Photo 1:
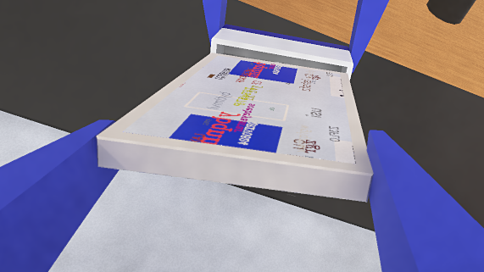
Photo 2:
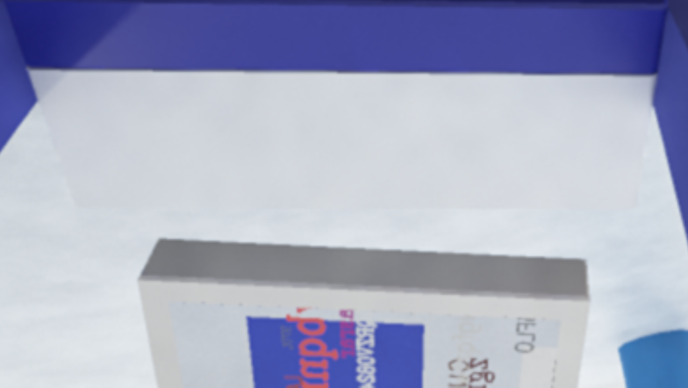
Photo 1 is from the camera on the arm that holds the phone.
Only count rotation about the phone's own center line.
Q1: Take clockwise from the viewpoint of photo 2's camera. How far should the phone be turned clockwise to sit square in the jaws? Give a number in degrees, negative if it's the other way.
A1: 6
